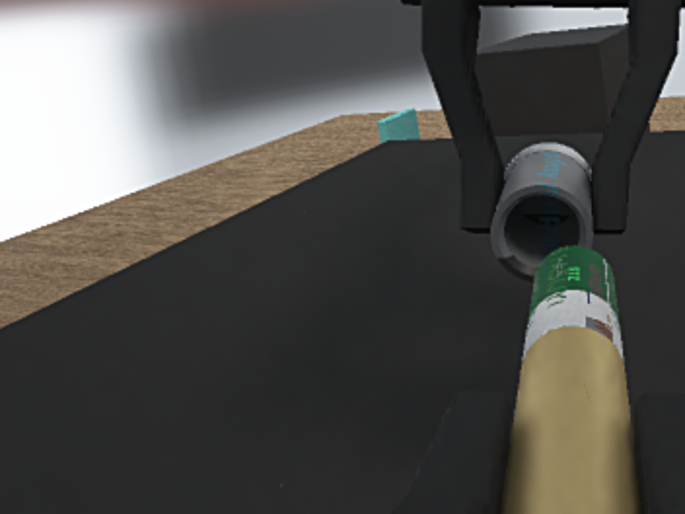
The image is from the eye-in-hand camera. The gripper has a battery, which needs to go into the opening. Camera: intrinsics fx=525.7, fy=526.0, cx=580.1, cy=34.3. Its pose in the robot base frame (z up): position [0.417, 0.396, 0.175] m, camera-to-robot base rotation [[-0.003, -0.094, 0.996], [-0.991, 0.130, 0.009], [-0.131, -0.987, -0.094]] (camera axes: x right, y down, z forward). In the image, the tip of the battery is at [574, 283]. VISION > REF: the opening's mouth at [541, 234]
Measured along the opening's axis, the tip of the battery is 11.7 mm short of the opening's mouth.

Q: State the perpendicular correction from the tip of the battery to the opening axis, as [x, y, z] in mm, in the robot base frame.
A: [-0.1, 8.2, 8.6]

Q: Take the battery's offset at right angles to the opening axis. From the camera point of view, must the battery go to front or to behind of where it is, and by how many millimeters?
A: To front, 7 mm

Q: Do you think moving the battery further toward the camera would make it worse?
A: No

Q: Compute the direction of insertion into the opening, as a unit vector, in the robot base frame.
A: [1.00, 0.00, 0.01]

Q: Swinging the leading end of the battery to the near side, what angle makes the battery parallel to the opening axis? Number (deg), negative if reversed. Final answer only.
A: 0

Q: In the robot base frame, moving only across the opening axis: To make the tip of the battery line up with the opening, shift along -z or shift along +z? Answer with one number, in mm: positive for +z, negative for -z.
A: 9

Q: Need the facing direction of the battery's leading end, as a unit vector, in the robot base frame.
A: [1.00, 0.00, 0.01]

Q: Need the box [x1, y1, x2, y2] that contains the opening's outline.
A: [503, 197, 580, 271]

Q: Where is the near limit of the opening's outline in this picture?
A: [544, 197]

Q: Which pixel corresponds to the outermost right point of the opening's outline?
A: [580, 237]

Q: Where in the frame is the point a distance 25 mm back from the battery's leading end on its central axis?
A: [573, 349]

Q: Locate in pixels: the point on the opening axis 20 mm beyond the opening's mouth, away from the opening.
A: [536, 273]

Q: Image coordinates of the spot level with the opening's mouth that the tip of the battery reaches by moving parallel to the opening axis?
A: [574, 259]

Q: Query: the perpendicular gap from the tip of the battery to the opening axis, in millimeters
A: 12 mm
